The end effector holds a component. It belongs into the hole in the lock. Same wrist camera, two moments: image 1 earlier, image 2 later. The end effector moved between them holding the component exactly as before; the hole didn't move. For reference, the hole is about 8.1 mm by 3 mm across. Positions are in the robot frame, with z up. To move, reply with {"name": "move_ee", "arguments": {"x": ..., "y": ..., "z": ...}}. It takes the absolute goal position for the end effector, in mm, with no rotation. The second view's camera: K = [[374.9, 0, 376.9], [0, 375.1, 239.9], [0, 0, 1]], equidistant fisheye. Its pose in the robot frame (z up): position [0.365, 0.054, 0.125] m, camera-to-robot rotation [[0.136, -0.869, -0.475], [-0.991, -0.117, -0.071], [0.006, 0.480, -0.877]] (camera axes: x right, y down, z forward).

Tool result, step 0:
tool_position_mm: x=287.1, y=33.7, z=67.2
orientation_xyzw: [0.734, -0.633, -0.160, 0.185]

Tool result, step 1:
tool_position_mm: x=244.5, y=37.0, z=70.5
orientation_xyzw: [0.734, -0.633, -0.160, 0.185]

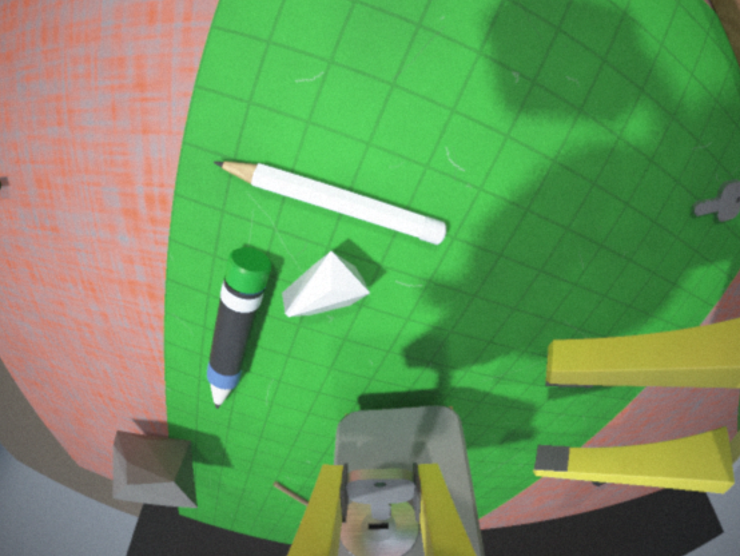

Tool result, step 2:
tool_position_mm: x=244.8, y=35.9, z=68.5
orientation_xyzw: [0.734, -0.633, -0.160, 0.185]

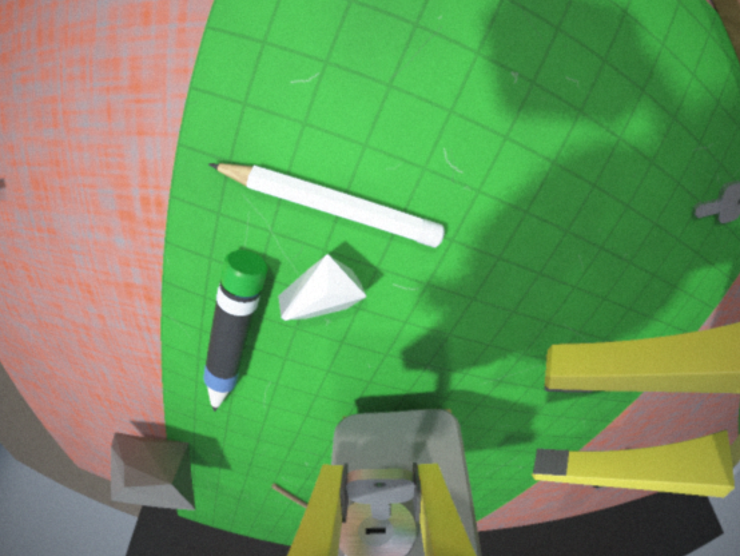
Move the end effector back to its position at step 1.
{"name": "move_ee", "arguments": {"x": 244.5, "y": 37.0, "z": 70.5}}
